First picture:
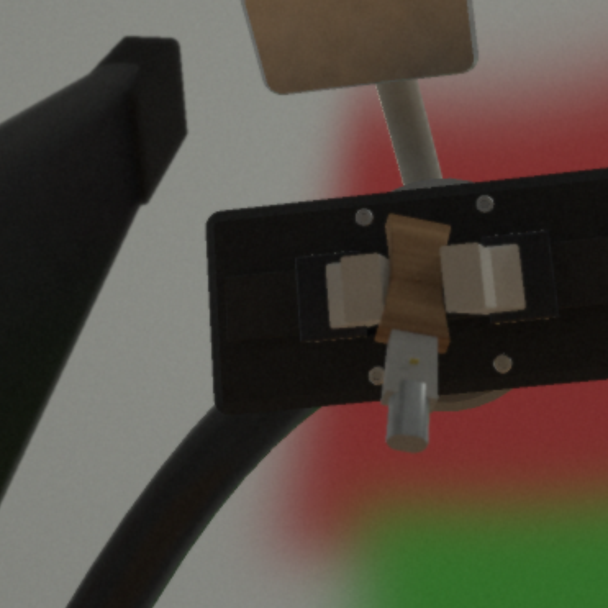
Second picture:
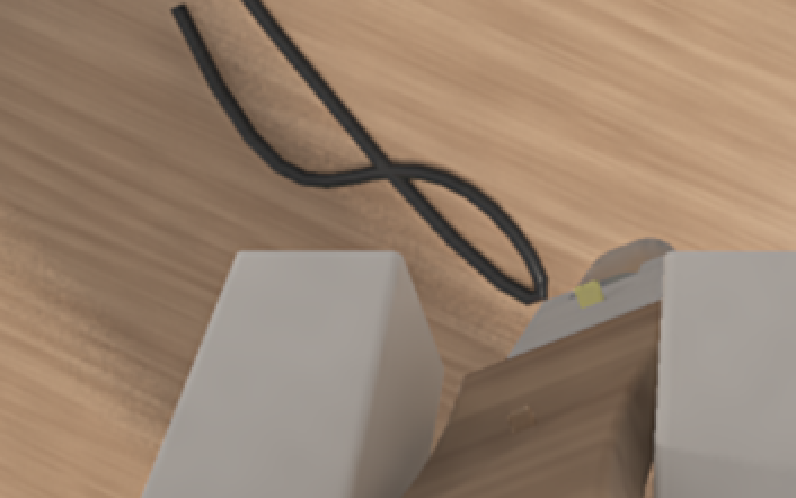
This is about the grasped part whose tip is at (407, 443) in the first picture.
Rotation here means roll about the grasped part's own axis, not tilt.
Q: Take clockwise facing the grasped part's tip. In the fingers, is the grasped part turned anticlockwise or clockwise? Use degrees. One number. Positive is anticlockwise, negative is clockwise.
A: -21
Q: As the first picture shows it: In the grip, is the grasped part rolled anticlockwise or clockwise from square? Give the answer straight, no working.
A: Clockwise
